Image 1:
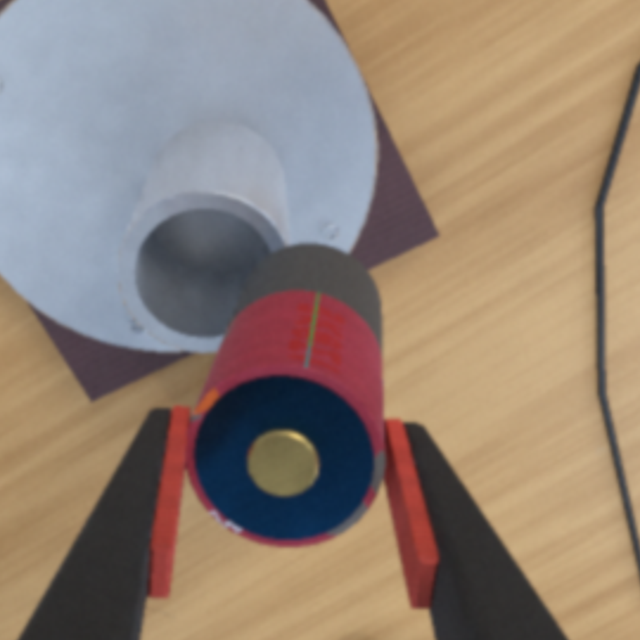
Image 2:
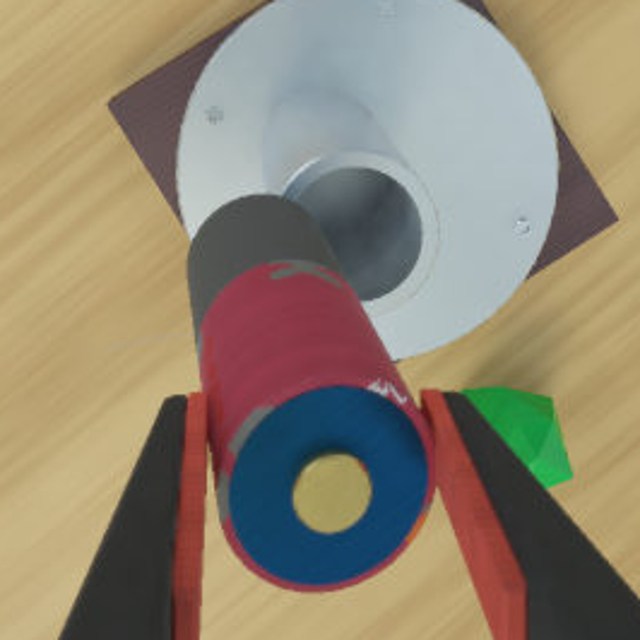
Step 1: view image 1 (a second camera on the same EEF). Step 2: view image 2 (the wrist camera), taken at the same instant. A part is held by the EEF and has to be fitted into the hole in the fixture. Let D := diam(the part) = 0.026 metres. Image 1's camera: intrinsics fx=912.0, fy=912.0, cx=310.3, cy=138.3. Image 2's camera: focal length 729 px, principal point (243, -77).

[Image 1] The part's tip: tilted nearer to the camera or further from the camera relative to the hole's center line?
Further

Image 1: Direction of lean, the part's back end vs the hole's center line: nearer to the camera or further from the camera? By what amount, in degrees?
4° nearer

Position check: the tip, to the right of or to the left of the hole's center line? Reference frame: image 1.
Right

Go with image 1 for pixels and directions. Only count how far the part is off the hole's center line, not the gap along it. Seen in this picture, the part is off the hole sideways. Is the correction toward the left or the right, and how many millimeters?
Toward the left, 20 mm

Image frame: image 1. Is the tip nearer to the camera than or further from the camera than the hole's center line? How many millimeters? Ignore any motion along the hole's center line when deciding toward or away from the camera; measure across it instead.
2 mm further

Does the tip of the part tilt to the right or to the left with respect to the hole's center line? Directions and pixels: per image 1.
Right

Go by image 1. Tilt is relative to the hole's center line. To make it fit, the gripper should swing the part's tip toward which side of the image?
Left

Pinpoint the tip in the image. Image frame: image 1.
(310, 310)

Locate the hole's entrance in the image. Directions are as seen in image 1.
(205, 274)

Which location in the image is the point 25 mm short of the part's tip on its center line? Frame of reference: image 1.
(299, 372)

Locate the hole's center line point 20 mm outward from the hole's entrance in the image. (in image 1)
(198, 321)

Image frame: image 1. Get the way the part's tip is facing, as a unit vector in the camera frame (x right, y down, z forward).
[0.07, -0.20, 0.98]

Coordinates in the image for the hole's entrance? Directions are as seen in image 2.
(355, 234)

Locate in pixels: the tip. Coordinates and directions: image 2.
(257, 262)

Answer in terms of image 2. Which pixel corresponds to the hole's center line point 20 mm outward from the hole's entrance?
(375, 283)

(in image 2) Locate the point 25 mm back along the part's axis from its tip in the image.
(285, 349)

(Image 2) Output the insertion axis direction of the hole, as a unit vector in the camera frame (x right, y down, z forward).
[-0.02, 0.00, 1.00]

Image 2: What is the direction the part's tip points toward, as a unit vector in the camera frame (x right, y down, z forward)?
[-0.15, -0.05, 0.99]

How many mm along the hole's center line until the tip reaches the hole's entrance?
12 mm

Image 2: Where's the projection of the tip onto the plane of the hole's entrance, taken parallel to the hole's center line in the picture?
(255, 234)

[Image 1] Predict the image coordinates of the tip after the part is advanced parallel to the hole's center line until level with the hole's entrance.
(307, 282)
